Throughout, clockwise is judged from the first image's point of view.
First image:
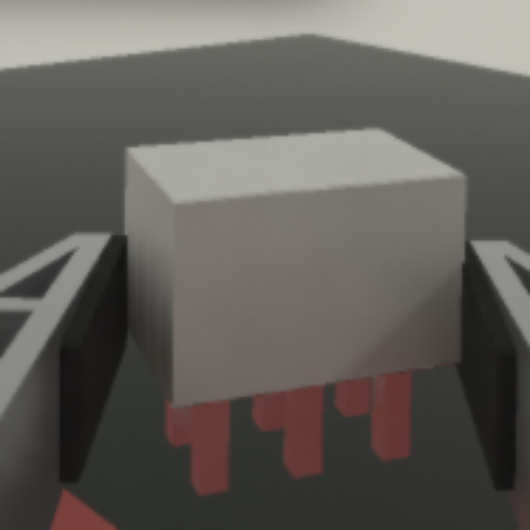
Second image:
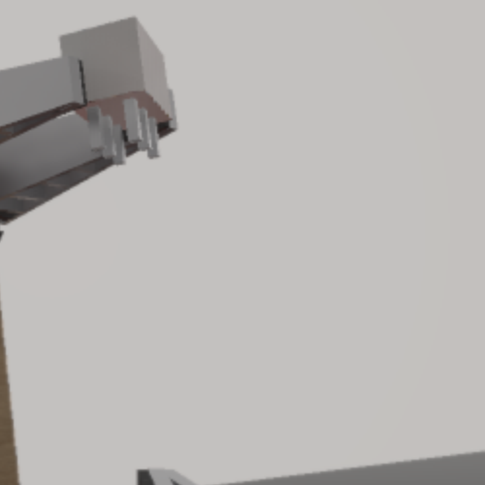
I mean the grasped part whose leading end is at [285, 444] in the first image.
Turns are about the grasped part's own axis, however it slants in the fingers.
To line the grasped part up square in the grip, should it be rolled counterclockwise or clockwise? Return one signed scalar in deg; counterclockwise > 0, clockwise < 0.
-21
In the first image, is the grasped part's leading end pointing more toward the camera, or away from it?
Away
